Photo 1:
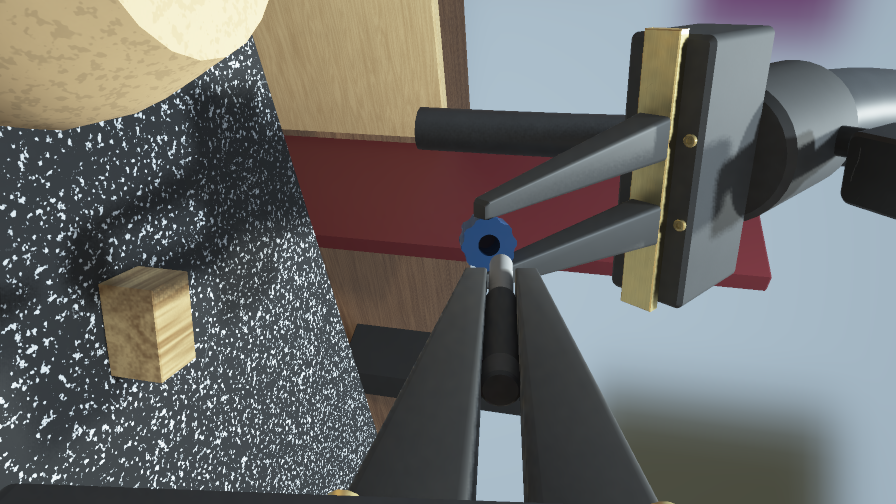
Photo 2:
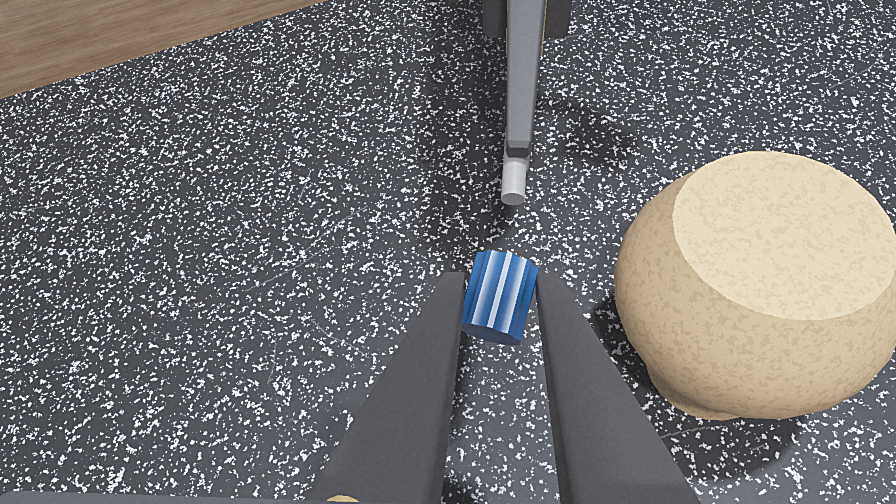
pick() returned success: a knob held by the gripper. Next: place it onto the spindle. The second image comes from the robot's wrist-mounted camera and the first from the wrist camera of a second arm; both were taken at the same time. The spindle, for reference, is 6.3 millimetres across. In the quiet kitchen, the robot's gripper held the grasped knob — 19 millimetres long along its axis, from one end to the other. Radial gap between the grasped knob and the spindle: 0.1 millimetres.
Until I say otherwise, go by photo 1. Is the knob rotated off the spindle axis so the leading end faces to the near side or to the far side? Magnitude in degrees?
11° to the near side
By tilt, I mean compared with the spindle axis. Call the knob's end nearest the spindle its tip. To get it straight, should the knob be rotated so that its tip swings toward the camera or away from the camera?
Away from the camera
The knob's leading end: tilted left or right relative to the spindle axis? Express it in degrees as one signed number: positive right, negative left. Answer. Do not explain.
6
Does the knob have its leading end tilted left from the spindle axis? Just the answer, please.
No
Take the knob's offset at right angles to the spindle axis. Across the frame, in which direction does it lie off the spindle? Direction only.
left
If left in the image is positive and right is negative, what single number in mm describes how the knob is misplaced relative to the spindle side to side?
+3.6 mm
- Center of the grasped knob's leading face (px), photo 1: (489, 245)
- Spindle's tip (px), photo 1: (501, 264)
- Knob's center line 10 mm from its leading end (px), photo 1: (486, 240)
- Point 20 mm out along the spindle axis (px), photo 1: (501, 240)
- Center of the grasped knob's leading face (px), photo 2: (507, 263)
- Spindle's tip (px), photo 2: (512, 199)
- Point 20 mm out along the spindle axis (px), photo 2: (508, 268)
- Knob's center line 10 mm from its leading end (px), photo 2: (497, 300)
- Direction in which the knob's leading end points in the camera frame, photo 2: [0.27, -0.91, 0.31]
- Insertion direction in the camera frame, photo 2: [0.09, -0.90, 0.44]
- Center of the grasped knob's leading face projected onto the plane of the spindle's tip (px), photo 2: (510, 205)
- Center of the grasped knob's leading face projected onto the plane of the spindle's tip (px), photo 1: (488, 266)
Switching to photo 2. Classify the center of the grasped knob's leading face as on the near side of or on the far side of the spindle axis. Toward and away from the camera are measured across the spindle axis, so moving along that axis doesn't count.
Far side
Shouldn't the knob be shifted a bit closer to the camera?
Yes
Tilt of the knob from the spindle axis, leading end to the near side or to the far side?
Near side
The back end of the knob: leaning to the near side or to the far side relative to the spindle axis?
Far side
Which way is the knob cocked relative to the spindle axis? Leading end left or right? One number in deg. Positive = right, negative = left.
11
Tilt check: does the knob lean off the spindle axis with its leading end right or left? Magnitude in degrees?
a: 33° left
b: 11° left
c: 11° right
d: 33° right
c
